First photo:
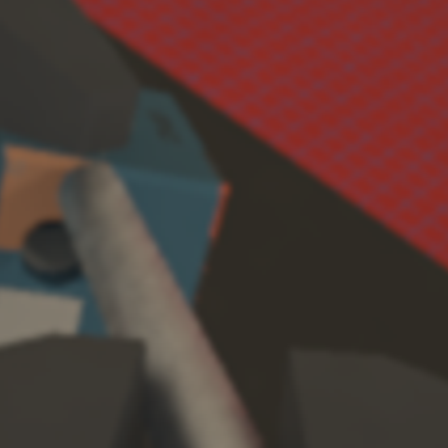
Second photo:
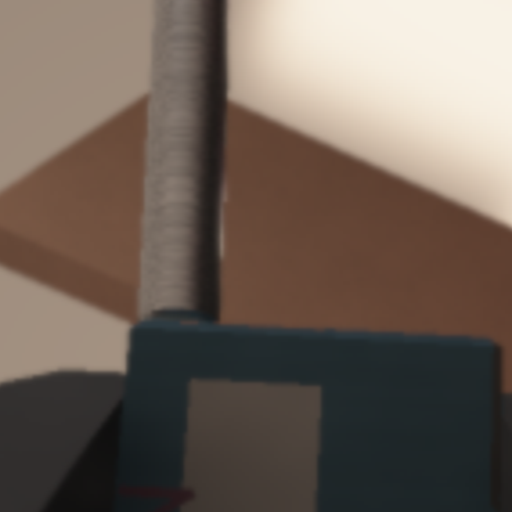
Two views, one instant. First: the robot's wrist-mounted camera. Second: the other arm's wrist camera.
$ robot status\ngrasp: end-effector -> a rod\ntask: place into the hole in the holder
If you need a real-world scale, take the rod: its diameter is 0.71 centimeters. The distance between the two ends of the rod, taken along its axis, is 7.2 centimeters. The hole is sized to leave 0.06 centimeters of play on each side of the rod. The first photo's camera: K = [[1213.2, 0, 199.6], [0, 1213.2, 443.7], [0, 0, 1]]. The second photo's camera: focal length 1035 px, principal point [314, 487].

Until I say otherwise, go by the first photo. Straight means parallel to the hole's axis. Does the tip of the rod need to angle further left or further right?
Further right
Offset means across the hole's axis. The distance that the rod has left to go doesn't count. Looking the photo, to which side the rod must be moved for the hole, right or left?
Left
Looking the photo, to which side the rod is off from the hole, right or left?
Right
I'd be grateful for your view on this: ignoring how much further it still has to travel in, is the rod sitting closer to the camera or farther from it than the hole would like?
closer
